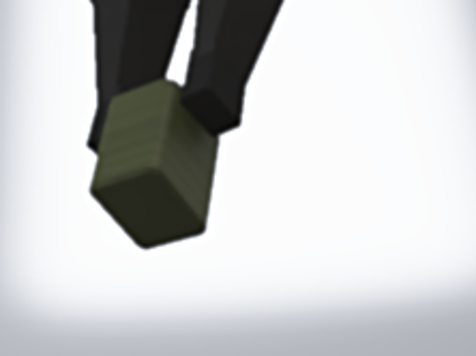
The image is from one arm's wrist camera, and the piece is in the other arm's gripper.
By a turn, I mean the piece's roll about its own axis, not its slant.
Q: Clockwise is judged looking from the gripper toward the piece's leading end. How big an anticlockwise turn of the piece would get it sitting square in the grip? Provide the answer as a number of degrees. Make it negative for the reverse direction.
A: -6
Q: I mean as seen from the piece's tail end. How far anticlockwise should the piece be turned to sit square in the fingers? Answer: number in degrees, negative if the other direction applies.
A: -6
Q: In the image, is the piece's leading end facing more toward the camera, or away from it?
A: toward
